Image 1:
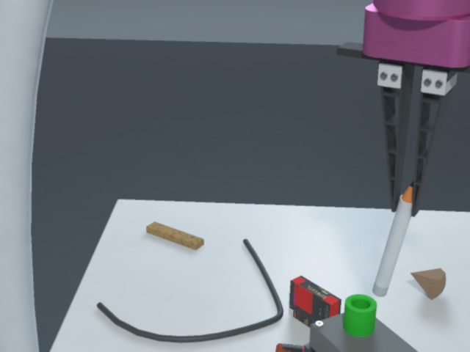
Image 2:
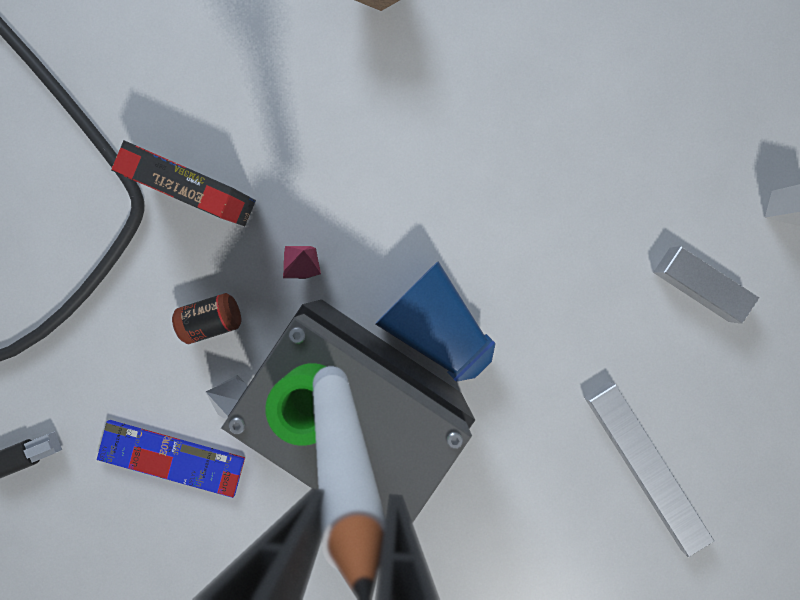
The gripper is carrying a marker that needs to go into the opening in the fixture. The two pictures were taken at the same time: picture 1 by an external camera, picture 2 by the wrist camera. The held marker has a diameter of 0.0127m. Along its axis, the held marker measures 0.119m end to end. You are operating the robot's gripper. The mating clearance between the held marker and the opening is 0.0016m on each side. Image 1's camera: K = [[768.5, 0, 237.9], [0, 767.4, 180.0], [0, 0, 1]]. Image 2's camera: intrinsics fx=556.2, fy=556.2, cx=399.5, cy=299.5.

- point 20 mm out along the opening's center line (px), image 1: [362, 283]
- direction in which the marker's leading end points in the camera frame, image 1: [-0.12, 0.81, 0.58]
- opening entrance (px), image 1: [360, 302]
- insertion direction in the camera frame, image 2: [0.00, -0.04, 1.00]
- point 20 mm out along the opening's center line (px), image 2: [290, 423]
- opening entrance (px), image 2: [301, 409]
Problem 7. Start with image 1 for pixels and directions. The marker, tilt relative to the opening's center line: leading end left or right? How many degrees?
8° left
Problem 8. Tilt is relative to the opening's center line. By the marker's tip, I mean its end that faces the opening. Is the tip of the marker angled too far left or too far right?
Too far left
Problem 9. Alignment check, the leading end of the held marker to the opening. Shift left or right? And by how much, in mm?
15 mm left
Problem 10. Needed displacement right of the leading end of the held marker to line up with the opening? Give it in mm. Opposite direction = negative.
-15
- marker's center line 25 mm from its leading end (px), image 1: [385, 271]
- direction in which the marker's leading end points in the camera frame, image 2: [-0.17, -0.15, 0.97]
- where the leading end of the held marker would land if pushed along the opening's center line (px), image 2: [332, 379]
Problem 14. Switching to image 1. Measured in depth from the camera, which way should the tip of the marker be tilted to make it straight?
Toward the camera
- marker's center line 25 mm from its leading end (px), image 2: [334, 405]
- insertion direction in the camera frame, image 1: [-0.01, 0.90, 0.43]
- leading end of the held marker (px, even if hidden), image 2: [330, 382]
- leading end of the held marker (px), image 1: [379, 292]
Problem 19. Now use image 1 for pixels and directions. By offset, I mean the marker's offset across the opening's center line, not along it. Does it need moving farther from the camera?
No.
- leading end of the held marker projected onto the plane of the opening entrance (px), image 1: [378, 299]
